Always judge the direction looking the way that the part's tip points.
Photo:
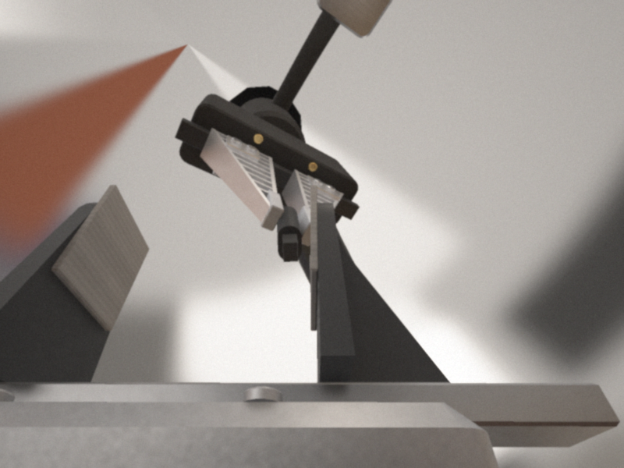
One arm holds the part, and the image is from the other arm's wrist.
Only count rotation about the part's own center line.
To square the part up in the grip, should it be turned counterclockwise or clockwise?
counterclockwise
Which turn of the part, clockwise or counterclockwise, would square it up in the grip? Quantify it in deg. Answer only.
counterclockwise, 29°
